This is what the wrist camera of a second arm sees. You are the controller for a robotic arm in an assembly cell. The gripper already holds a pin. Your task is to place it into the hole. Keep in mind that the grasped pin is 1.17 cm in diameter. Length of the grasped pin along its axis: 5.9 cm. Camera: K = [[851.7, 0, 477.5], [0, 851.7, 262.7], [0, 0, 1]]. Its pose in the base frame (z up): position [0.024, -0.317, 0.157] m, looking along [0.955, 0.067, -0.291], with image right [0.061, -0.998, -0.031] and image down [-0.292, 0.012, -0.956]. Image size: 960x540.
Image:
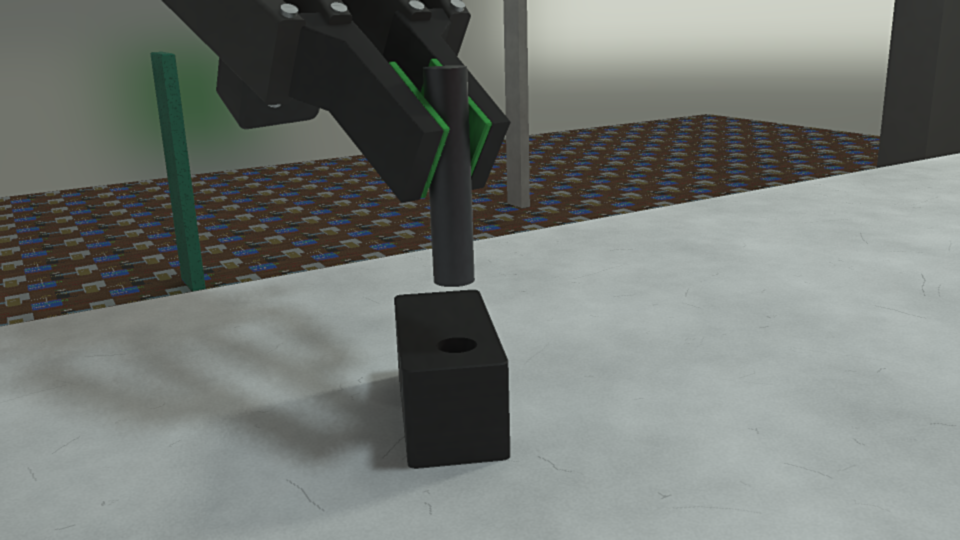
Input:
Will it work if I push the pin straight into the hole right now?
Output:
Yes. It's lined up and straight, so push it straight in.
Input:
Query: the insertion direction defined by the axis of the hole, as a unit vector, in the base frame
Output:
[0.00, 0.00, -1.00]
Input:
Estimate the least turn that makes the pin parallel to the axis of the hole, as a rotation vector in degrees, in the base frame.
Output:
[0, 0, 0]
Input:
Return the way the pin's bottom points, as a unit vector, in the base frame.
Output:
[-0.01, 0.00, -1.00]
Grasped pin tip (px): (454, 280)
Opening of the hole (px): (456, 345)
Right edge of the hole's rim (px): (477, 344)
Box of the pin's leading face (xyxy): [433, 274, 474, 287]
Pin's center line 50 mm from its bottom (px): (446, 101)
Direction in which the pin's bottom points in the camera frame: [0.03, 0.96, 0.28]
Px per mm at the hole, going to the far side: 1.3
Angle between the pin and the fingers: 57°
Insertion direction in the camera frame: [0.03, 0.96, 0.29]
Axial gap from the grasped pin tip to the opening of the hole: 19.6 mm
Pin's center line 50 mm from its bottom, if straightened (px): (446, 102)
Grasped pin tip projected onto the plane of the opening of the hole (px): (456, 345)
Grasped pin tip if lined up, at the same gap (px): (454, 280)
